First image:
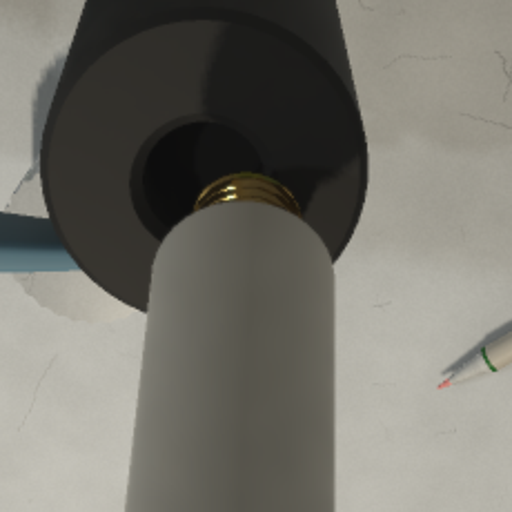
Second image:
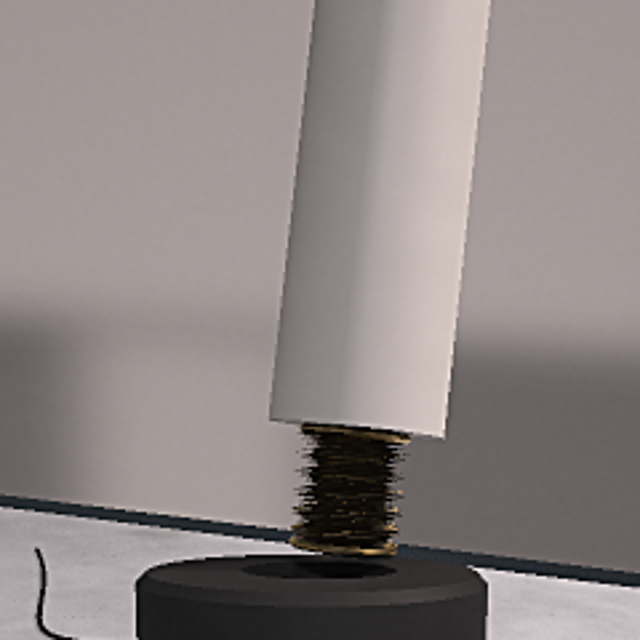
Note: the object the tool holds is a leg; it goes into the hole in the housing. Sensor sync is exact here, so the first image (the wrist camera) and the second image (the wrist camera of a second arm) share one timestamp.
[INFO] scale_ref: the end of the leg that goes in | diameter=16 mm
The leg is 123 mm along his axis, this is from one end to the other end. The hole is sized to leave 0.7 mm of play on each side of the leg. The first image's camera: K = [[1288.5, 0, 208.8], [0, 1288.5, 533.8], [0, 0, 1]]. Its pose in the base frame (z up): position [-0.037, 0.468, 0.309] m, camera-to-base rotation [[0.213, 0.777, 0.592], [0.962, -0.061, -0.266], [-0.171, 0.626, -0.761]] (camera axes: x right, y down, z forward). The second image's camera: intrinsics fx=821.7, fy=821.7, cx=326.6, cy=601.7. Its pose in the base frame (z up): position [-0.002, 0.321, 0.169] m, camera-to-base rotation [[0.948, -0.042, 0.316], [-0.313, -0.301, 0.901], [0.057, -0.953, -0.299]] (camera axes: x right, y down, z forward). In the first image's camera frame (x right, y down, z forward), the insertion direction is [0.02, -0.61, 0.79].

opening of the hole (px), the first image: (203, 187)
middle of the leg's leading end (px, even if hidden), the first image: (246, 219)
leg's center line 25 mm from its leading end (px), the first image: (240, 318)
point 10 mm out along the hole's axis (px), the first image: (202, 216)
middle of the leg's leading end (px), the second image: (342, 550)
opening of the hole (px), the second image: (318, 569)
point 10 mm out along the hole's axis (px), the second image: (319, 494)
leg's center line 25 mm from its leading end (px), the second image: (362, 369)
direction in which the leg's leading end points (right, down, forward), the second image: [-0.10, 0.98, 0.17]
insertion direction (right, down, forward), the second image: [-0.01, 0.99, 0.15]
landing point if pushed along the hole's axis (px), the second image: (342, 564)
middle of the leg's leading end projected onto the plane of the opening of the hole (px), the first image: (246, 214)

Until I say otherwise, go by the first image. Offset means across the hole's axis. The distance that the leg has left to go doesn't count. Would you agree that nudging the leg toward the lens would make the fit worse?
No

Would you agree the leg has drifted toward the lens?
No

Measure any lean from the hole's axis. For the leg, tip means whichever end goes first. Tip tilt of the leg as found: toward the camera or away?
As found, the tip is tilted 5° toward the camera.

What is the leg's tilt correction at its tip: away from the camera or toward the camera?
The tip needs 5° away from the camera.

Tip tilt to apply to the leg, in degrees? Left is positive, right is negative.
+2°

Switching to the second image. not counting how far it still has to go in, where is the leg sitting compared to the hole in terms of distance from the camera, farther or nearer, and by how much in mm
farther, 6.5 mm

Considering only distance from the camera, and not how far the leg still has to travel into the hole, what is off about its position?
It is too far from the camera
